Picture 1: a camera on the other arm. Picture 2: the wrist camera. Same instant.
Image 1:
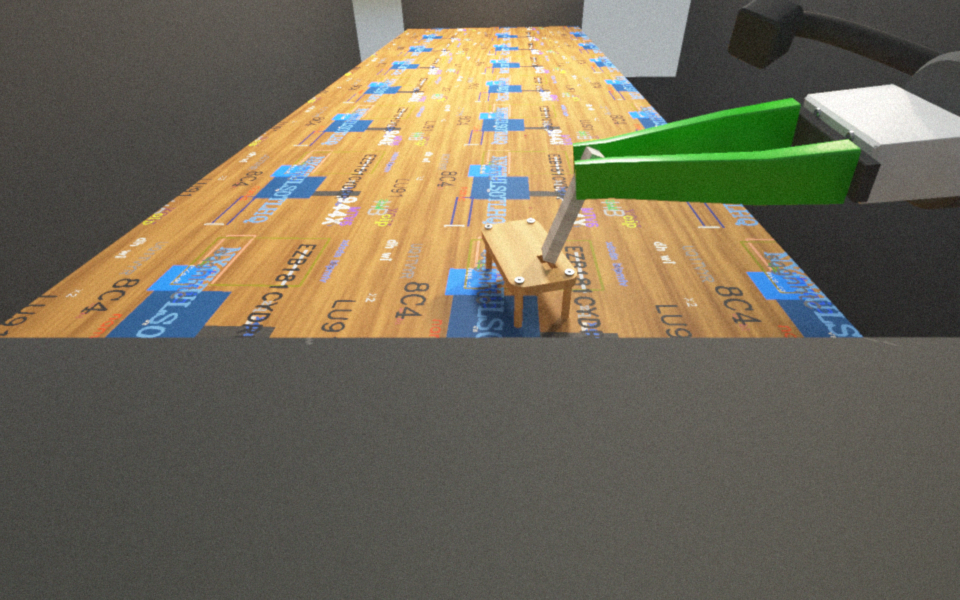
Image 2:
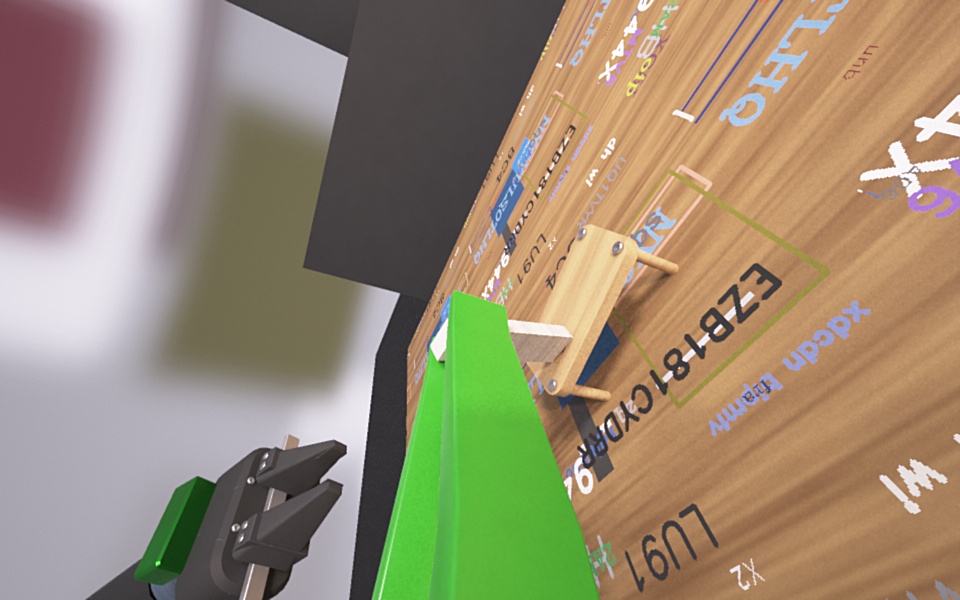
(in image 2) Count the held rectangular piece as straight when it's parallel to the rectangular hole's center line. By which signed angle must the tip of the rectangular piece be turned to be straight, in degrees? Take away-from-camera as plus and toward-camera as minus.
-19.7°
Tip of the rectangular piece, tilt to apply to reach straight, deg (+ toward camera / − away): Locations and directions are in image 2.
19.7°
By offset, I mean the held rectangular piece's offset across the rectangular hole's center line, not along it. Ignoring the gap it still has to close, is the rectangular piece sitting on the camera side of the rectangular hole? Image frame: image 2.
Yes
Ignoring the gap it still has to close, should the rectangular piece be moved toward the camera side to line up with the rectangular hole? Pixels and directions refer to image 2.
No
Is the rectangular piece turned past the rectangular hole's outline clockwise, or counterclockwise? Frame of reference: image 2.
clockwise
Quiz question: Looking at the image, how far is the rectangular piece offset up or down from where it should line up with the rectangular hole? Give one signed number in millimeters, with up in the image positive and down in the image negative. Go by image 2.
+1 mm
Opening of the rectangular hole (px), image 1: x=546, y=261
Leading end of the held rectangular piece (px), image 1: x=547, y=256
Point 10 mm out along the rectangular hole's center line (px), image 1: x=547, y=247
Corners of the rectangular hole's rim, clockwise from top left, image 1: x=536, y=255, x=547, y=254, x=557, y=268, x=545, y=269
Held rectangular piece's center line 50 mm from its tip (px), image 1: x=583, y=179
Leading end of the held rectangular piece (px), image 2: x=557, y=344
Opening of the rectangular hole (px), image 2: x=560, y=346
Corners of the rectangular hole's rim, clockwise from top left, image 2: x=564, y=328, x=571, y=334, x=557, y=366, x=550, y=358
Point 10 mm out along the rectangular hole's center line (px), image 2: x=543, y=342
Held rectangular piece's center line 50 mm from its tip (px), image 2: x=477, y=339
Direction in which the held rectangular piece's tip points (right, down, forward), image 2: [0.75, 0.11, 0.65]
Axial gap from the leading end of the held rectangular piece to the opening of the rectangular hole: 3 mm
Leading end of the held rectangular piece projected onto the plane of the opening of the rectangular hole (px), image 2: x=563, y=345
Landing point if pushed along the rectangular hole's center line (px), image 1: x=547, y=260
